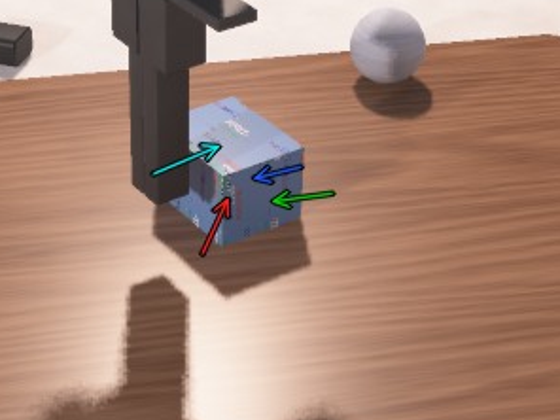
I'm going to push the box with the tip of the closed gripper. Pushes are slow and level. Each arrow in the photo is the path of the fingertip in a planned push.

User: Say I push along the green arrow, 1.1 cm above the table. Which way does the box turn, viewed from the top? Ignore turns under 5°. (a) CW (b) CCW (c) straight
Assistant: a
